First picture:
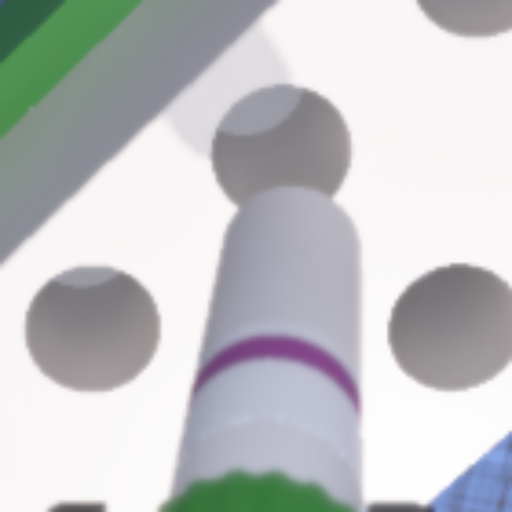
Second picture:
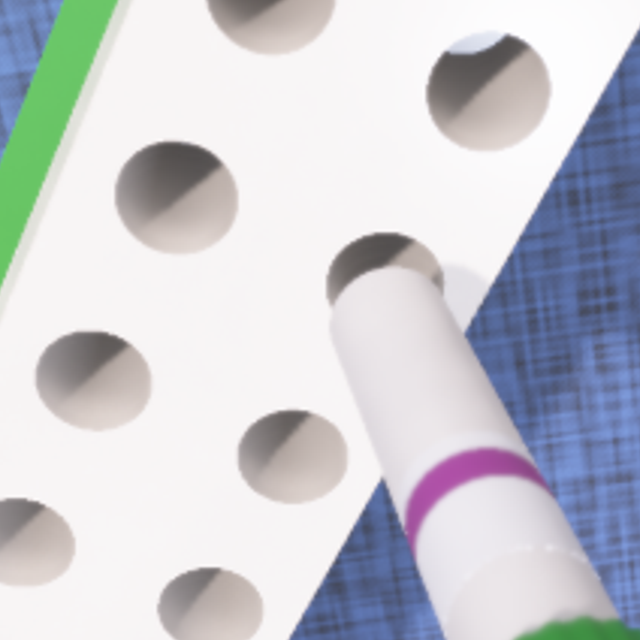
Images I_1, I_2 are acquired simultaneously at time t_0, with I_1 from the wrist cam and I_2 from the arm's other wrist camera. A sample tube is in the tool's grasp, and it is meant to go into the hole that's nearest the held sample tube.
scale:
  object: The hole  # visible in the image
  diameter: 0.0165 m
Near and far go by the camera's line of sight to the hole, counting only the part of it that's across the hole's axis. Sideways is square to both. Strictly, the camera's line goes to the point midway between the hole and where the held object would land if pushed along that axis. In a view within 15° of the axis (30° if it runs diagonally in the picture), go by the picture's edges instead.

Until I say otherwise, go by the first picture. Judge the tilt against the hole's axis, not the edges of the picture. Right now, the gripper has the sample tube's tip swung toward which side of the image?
Right
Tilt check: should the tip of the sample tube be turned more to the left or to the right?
left
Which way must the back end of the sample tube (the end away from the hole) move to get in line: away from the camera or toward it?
Away from the camera
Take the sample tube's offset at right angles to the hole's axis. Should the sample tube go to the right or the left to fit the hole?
It should go to the right.
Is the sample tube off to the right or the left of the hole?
It's off to the left.
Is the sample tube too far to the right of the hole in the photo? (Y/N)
N
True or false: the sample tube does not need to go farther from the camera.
True
